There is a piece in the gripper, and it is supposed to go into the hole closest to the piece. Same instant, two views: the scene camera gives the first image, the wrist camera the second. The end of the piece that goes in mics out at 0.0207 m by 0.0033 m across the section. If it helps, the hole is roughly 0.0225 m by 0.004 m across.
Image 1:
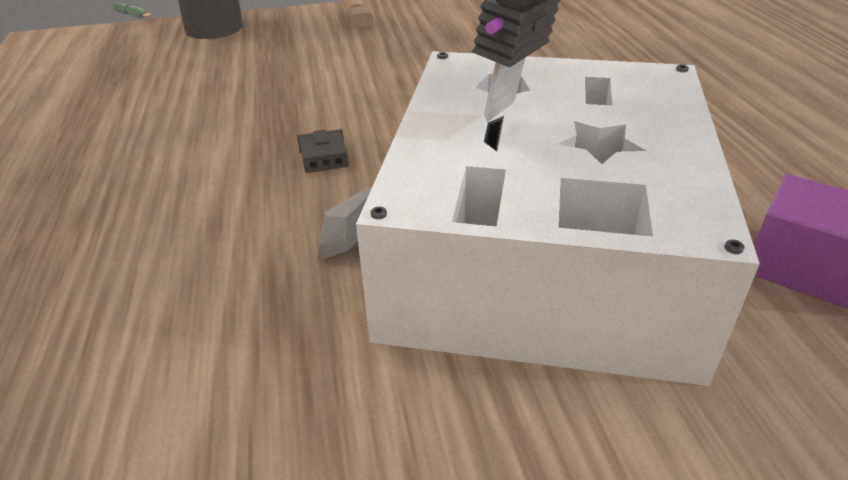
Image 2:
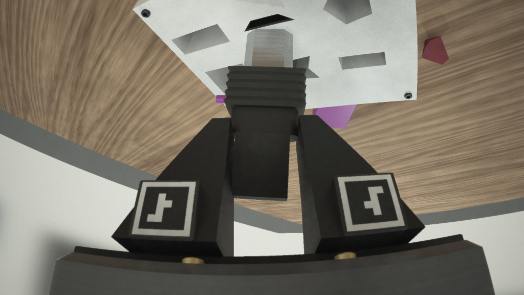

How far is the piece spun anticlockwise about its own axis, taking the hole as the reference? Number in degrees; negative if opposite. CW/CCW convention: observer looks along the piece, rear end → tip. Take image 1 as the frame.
-23
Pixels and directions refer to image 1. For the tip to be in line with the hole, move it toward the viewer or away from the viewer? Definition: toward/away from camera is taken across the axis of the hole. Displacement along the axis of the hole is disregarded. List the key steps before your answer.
Image 1: tip at (496, 110), hole at (493, 132)
Image 2: tip at (270, 31), hole at (266, 21)
Let g be the gap along the axis, d the offset away from image 1's camera, and s the offset to the right in image 1
s ≈ 0.8 mm
In image 1 it looks 7.5 mm out along the axis: 0.87 g + 0.49 d = 7.5
In image 2 it looks 3.9 mm out along the axis: 0.66 g - 0.46 d + 0.6 s = 3.9
Solving: g = 7.1 mm, d = 2.7 mm
Final answer: toward
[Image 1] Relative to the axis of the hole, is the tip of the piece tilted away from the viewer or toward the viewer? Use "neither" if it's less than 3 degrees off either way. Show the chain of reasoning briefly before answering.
Tip at (496, 110)
30 mm back along its center line: (516, 27)
If it were straight, that would be at (501, 26)
The difference has a component of 0.0 px toward the viewer
At about 1.16 px/mm, that's 0.0 / 1.16 = 0.0 mm
Its rear end leans asin(0.0 / 30) = 0° that way
Final answer: neither
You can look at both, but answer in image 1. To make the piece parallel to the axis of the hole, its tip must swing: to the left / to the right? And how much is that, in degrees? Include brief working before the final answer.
Tip at (496, 110)
30 mm back along its center line: (516, 27)
If it were straight, that would be at (501, 26)
The difference has a component of 15.3 px to the right
At about 3.14 px/mm, that's 15.3 / 3.14 = 4.9 mm
Its rear end leans asin(4.9 / 30) = 9° that way, so its tip points to the left
Final answer: right, 9 degrees
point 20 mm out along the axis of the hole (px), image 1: (495, 79)
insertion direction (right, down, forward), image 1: [0.02, 0.78, 0.63]
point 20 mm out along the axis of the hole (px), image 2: (259, 51)
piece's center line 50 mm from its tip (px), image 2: (263, 136)
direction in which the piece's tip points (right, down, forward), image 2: [0.06, -0.96, 0.26]
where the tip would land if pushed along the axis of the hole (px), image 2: (272, 21)
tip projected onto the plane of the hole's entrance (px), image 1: (495, 128)
